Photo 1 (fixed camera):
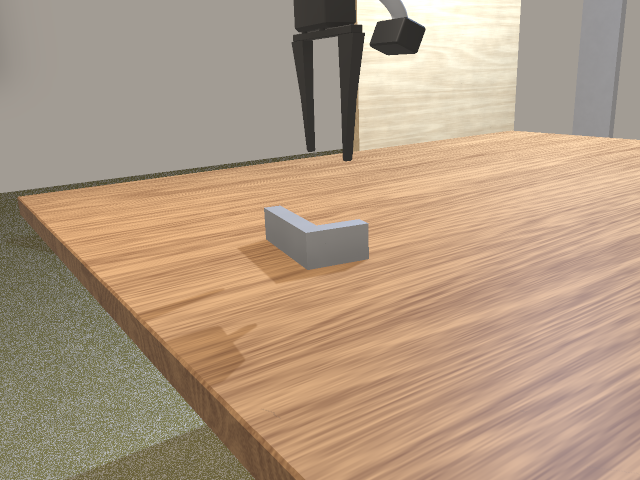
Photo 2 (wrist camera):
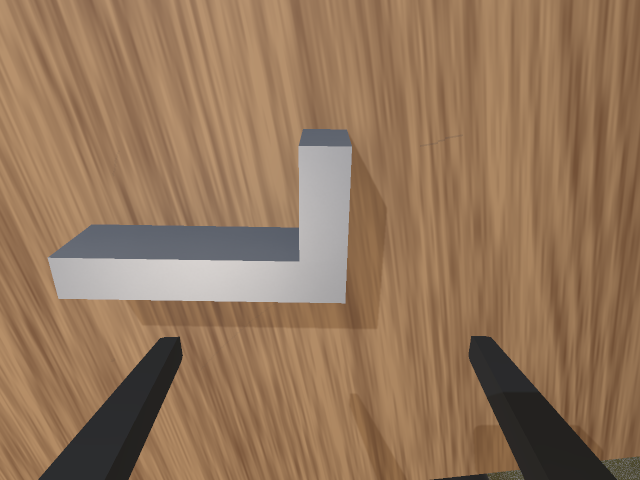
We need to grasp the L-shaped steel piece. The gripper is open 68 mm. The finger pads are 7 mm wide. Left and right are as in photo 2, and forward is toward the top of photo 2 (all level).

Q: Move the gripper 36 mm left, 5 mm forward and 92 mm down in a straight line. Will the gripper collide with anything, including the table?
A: Yes
